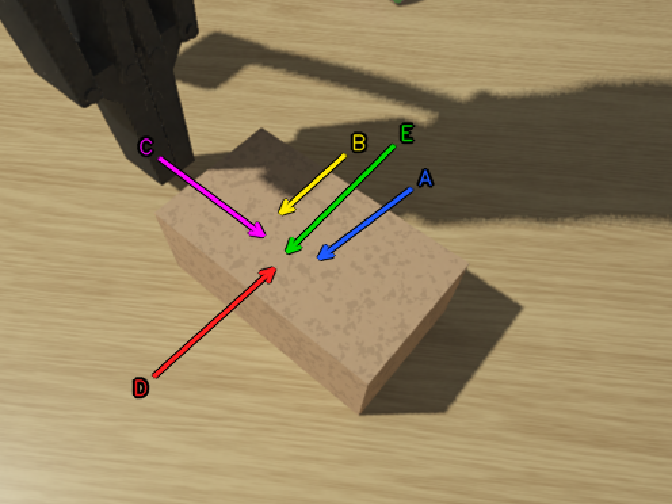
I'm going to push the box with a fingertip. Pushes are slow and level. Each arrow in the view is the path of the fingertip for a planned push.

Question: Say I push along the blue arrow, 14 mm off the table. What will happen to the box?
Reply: It slides along with almost no turn.
